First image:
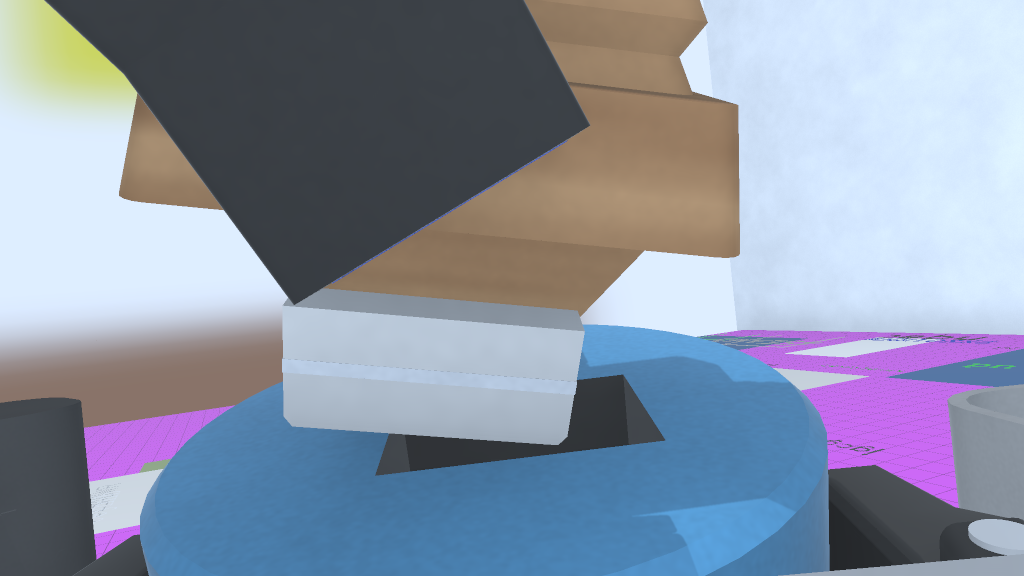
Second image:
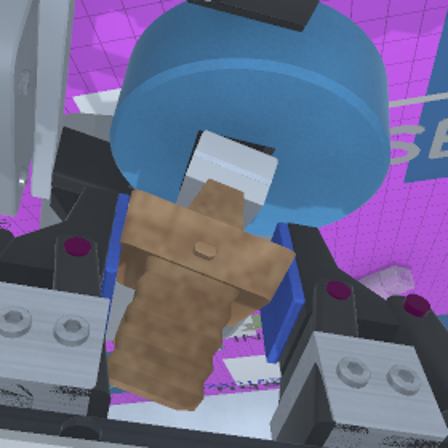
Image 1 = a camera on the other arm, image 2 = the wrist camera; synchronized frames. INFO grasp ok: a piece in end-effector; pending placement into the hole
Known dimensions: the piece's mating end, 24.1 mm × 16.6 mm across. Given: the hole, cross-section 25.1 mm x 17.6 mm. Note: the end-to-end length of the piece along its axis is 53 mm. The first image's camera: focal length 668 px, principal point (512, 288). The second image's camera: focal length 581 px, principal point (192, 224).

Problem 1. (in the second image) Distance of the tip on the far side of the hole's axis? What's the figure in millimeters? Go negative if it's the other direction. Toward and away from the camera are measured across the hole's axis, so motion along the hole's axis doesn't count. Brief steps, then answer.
The second image: tip at (230, 165), hole at (223, 171)
The first image: tip at (433, 390), hole at (515, 418)
Let g be the gap along the axis, d the offset away from the second image's camera, and s the offset to the right in the second image
s ≈ 1.3 mm
In the second image it looks -1.3 mm out along the axis: 0.81 g + 0.59 d = -1.3
In the first image it looks -7.7 mm across the axis (right is positive): 0.99 d - 0.17 s = -7.7
Solving: g = 3.9 mm, d = -7.6 mm
Final answer: -7.6

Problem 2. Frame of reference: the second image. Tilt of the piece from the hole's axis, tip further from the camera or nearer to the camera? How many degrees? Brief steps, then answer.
If it were straight, the piece would be seen about 53° from end-on
It's seen about 64° from end-on
Its tail end leans 64 - 53 = 11° further from the camera, so its tip points nearer to the camera
Final answer: 11 deg nearer

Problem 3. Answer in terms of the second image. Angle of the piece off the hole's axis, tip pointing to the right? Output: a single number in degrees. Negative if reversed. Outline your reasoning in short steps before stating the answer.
Tip at (230, 165)
50 mm back along its center line: (148, 381)
If it were straight, that would be at (200, 386)
The difference has a component of 53.3 px to the left
At about 5.29 px/mm, that's 53.3 / 5.29 = 10.1 mm
Its tail end leans asin(10.1 / 50) = 12° that way, so its tip points to the right
Final answer: 12

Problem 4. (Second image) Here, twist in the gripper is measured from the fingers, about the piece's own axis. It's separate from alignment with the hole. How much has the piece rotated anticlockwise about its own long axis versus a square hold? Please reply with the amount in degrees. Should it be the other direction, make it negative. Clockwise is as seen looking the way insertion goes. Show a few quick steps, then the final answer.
Across its tip, its midline runs from (197, 152) to (262, 178)
Square in the fingers, that would run from (197, 152) to (262, 179)
So it's rolled about 2° anticlockwise
Final answer: 2
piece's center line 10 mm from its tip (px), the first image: (440, 295)
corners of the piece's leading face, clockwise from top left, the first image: (330, 344), (542, 361), (557, 445), (292, 426)
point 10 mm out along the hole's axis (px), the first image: (504, 320)
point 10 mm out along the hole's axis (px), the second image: (218, 205)
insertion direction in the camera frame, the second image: [0.14, -0.85, 0.51]
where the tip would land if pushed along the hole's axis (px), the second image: (232, 152)
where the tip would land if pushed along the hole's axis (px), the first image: (438, 427)

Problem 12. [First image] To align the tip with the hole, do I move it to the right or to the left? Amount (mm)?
7.7 mm right

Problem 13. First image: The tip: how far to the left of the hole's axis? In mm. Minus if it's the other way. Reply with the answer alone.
7.7
